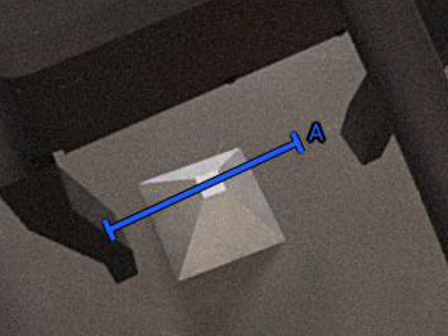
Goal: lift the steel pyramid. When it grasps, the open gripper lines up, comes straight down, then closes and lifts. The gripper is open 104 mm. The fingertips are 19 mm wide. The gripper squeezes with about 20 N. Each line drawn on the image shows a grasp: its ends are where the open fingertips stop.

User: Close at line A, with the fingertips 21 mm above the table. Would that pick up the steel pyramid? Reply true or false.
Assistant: false
